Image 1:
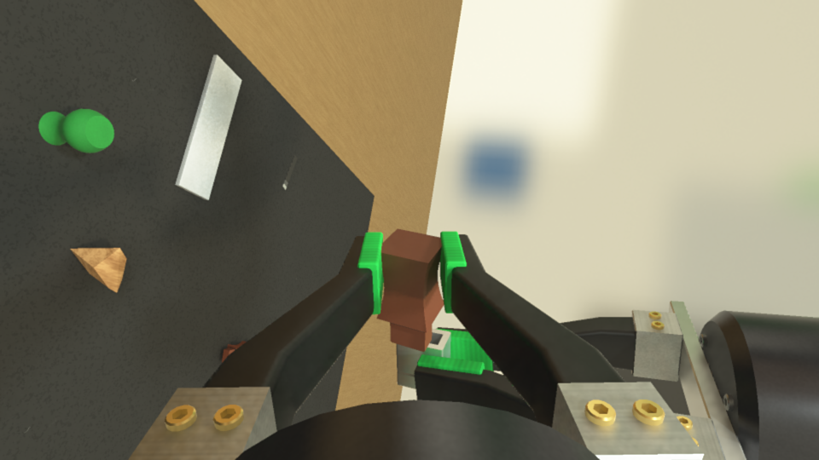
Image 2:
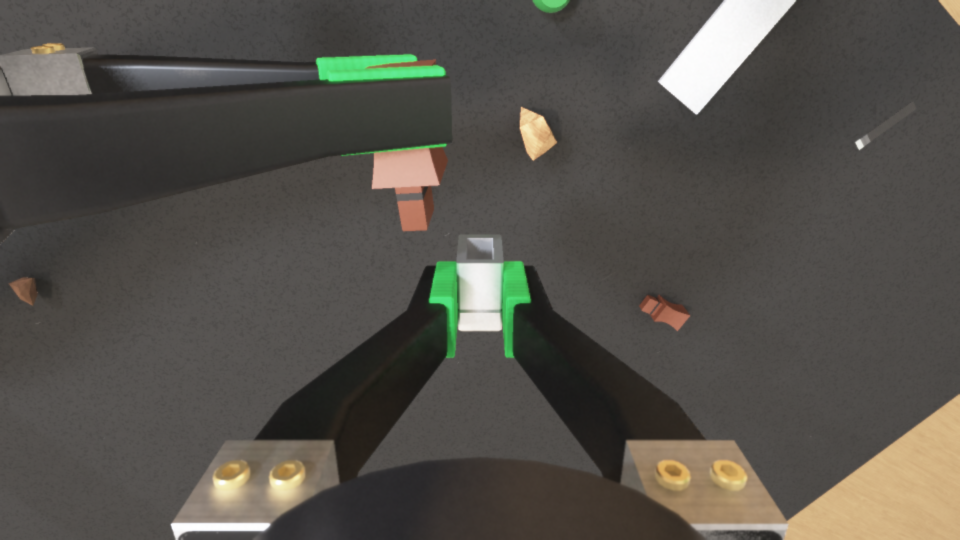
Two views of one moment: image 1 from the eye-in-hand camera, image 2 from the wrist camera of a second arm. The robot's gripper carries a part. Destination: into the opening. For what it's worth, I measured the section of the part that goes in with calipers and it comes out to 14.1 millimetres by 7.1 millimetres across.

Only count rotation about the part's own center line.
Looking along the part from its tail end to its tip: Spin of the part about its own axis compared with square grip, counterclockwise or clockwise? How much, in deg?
23.9° clockwise

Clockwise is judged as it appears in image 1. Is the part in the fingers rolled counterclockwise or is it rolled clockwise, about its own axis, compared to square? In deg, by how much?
23.9° clockwise
